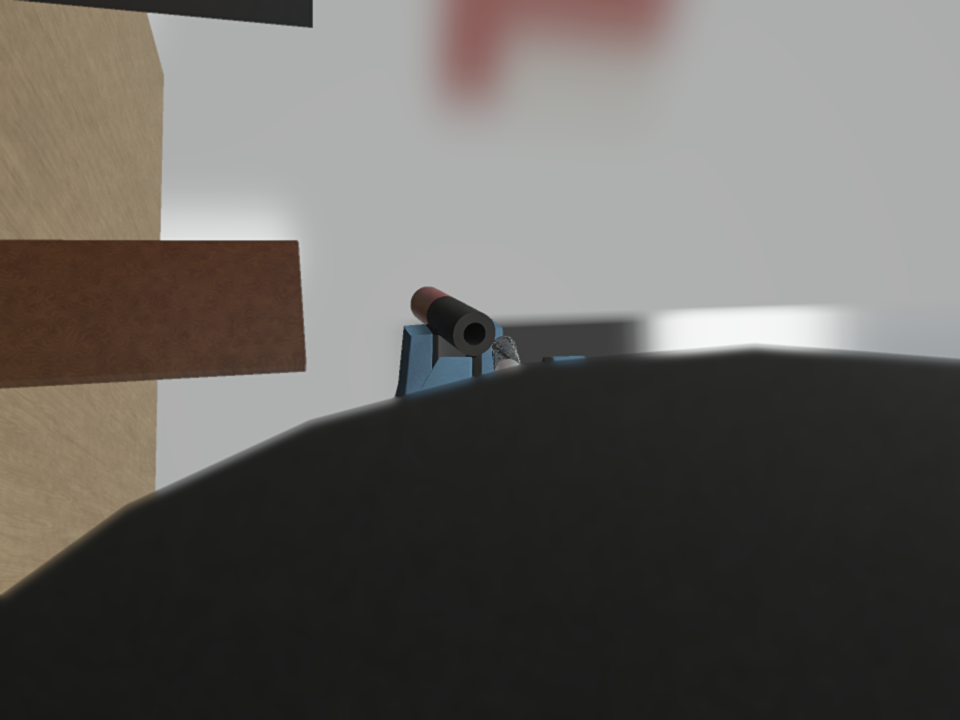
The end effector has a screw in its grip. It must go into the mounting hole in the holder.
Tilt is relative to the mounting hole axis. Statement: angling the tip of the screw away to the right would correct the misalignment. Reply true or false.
false

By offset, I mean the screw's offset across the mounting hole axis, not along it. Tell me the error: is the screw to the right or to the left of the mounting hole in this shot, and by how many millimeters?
To the right, 2 millimeters

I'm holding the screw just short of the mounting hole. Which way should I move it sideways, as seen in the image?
Left.

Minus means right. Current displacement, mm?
-2 mm
